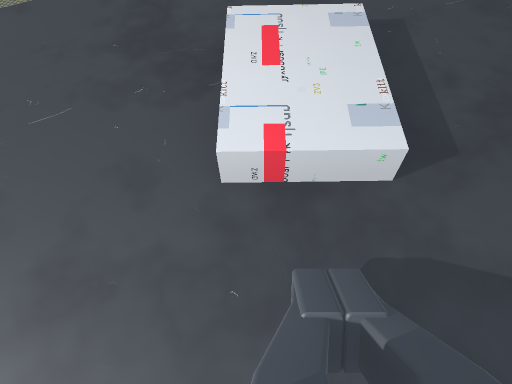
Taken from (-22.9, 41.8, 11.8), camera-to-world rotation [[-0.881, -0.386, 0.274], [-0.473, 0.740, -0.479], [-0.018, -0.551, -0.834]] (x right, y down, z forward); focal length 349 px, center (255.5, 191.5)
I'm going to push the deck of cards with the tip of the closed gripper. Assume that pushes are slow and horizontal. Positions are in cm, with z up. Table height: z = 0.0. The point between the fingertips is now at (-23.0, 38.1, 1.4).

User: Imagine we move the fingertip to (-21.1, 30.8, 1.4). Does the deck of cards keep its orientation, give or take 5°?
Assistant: No

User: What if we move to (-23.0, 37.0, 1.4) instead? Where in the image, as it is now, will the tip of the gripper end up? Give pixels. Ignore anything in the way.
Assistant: (338, 262)

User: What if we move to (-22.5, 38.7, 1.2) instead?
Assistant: (302, 306)

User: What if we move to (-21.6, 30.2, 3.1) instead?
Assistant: (378, 77)

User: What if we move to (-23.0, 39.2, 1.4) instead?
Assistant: (310, 327)
